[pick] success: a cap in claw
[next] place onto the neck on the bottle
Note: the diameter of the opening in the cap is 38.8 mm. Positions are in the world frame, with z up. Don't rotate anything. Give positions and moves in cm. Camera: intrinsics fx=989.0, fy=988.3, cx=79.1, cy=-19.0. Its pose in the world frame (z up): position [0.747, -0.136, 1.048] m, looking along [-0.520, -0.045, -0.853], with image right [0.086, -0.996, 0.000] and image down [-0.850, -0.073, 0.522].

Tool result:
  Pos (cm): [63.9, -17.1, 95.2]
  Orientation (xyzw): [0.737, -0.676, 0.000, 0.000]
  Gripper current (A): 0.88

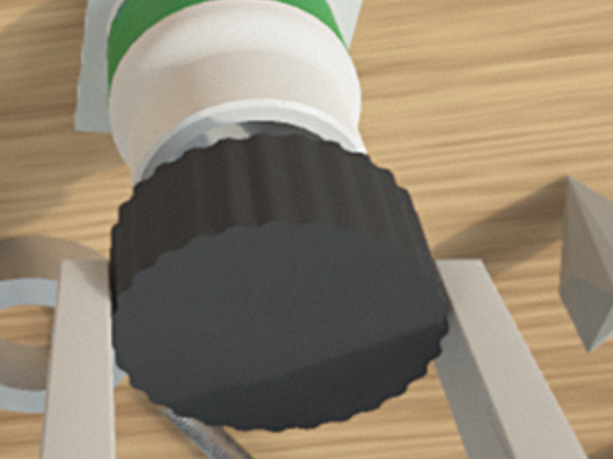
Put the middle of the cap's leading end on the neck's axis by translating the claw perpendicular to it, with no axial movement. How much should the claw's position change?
[0.0, 0.0, 0.0]
